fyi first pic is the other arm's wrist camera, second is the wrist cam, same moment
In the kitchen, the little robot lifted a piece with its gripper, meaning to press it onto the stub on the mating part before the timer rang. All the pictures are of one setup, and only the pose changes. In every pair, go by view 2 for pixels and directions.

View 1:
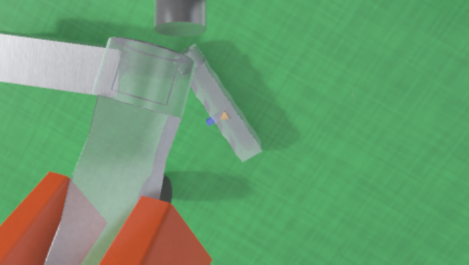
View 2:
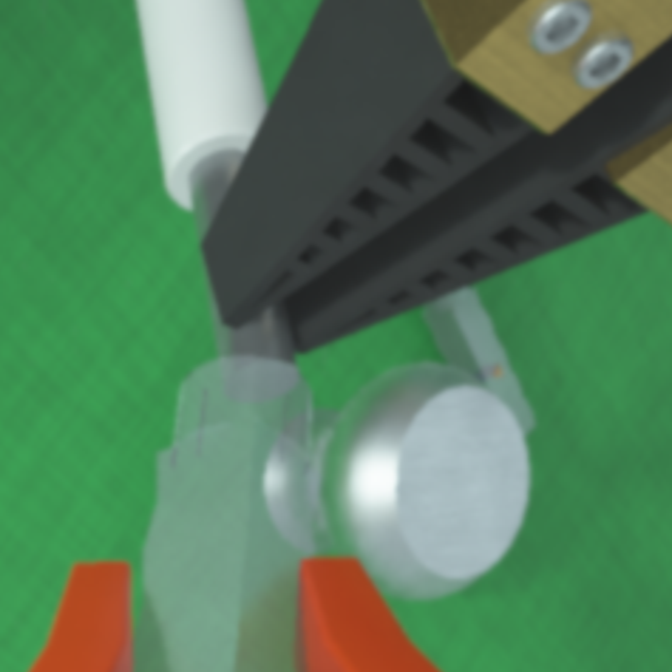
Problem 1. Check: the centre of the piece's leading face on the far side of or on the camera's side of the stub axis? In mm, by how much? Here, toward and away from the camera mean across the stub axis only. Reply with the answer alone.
5.0 mm to the camera's side
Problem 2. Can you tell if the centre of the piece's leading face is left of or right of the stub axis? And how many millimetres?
2.6 mm left
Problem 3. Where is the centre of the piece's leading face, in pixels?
(245, 397)
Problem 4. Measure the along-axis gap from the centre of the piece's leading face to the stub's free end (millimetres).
4.9

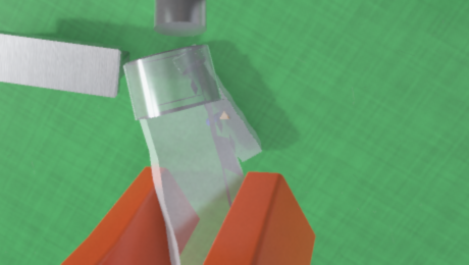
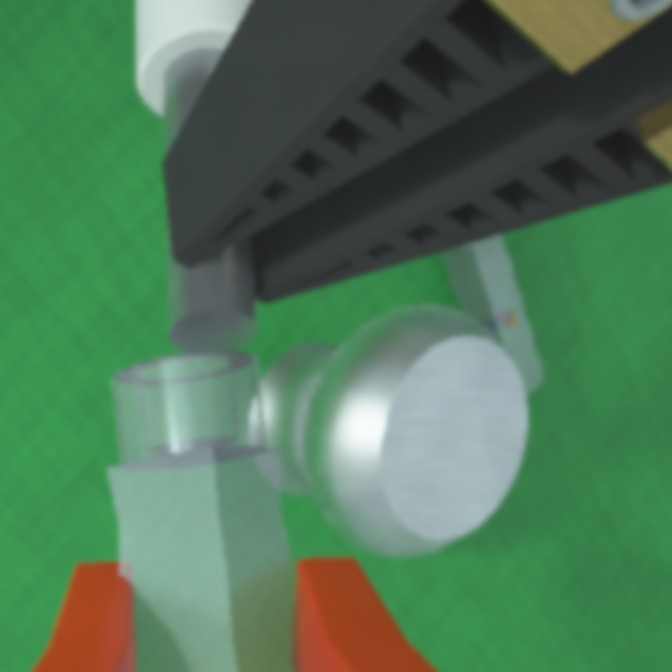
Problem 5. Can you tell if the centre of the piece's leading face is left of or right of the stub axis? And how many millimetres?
3.9 mm left
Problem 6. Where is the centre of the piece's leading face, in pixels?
(183, 369)
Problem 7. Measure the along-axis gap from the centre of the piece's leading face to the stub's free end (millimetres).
5.0

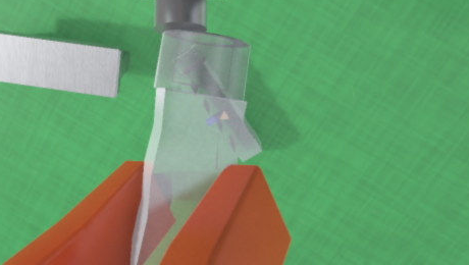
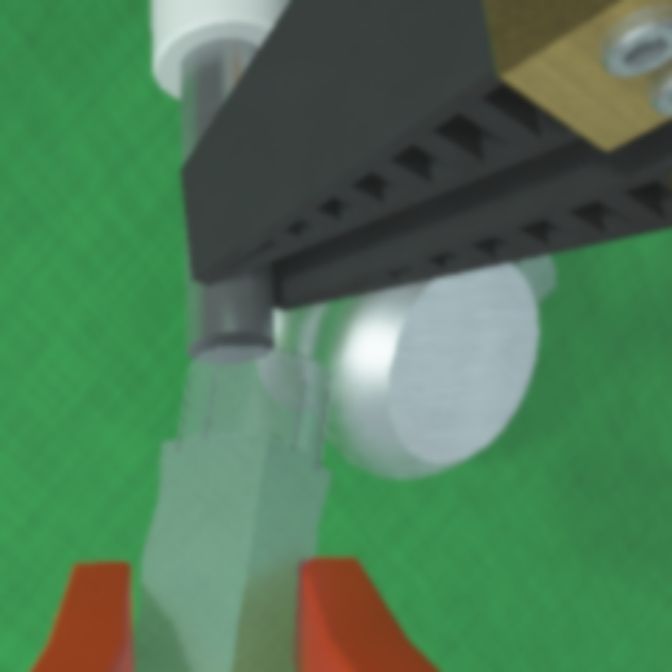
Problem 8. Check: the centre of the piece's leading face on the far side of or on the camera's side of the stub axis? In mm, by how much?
4.2 mm to the far side
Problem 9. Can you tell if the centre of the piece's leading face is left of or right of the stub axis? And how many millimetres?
3.6 mm right
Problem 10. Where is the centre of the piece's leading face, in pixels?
(260, 373)
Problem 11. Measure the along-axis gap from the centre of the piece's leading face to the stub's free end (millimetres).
2.0

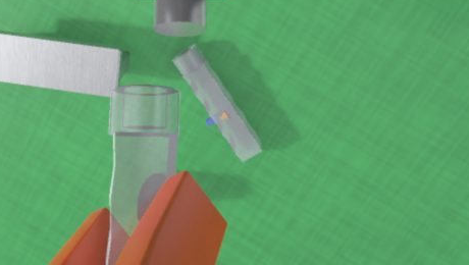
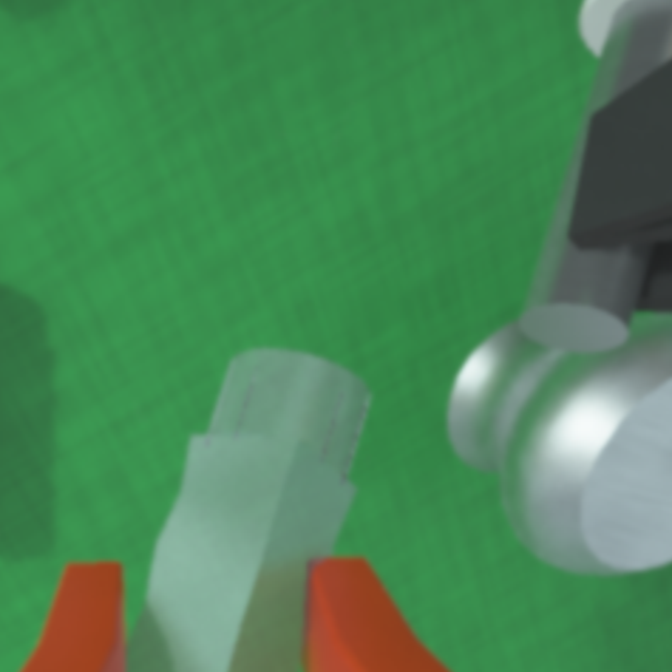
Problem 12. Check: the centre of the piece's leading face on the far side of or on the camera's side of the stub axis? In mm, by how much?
11.5 mm to the far side
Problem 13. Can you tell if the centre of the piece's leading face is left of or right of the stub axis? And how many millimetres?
28.5 mm left
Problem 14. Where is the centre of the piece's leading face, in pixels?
(299, 380)
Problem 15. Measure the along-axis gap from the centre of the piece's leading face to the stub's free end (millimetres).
8.8

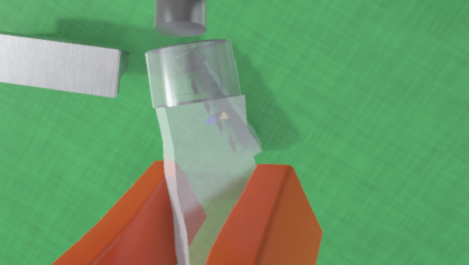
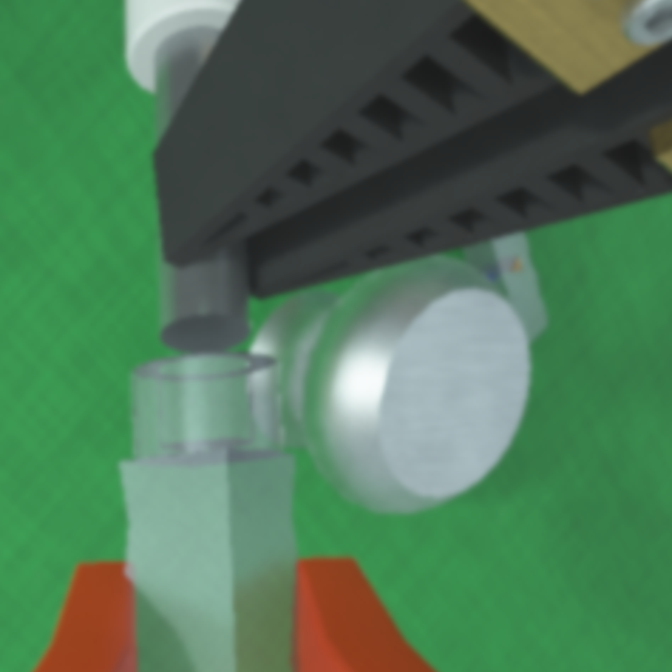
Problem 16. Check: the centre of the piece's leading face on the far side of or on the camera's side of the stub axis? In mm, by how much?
2.7 mm to the far side
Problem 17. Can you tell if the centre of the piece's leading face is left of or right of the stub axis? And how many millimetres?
0.3 mm left
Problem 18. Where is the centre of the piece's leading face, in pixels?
(203, 367)
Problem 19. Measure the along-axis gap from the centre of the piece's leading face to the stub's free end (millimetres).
3.2
